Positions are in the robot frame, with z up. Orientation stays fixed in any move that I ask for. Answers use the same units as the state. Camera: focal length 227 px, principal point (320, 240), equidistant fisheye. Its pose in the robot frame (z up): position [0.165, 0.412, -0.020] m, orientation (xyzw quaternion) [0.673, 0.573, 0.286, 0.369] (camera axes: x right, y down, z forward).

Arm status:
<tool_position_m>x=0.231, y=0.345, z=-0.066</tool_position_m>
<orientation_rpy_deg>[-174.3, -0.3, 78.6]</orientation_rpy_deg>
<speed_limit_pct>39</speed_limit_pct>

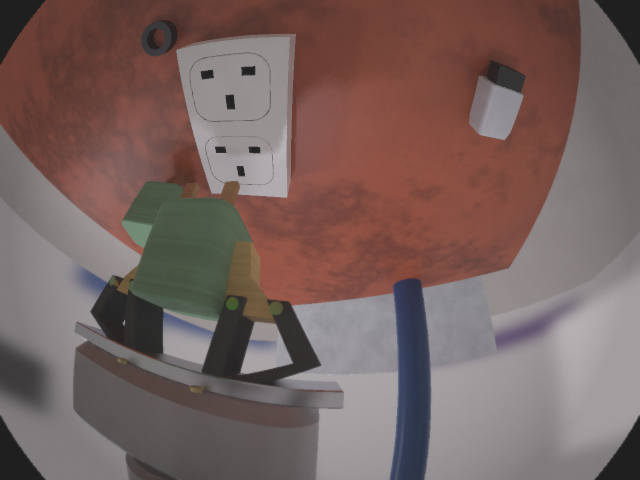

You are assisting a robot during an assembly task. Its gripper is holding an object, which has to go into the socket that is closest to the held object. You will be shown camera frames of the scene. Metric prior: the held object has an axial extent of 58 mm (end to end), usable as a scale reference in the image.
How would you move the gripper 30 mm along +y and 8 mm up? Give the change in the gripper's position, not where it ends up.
x=0.000, y=0.030, z=0.008

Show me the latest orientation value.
[-174.3, -0.3, 78.6]
